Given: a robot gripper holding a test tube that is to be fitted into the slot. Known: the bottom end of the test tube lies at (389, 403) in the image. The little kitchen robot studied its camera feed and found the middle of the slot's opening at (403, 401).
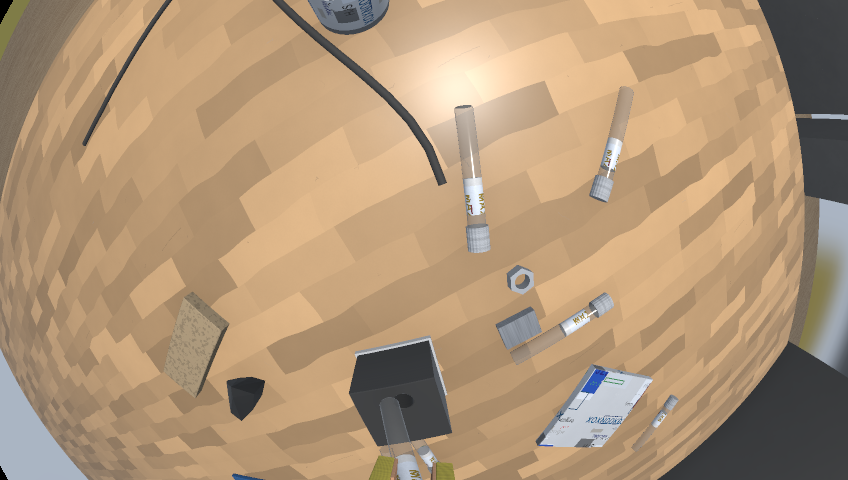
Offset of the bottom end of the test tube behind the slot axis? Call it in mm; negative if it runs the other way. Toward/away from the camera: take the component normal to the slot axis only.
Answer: -2.2
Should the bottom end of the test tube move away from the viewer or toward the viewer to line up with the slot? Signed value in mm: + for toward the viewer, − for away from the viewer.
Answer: -2.2
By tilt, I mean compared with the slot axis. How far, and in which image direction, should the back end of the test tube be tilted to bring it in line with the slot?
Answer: 10.8° to the left
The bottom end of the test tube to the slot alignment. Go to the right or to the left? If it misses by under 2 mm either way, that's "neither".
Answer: right
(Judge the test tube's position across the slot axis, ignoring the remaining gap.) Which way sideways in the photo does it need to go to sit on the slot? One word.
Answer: right
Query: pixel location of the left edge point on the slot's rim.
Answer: (393, 401)
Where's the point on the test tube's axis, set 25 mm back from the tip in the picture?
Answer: (396, 434)
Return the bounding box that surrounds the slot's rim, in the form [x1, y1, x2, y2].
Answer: [393, 394, 413, 408]
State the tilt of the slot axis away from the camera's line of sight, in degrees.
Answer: 42.8
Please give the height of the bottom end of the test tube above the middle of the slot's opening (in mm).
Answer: 4.4
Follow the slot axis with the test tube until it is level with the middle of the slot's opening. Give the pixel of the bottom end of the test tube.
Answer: (389, 398)
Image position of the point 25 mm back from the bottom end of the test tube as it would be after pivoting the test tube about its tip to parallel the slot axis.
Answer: (387, 435)
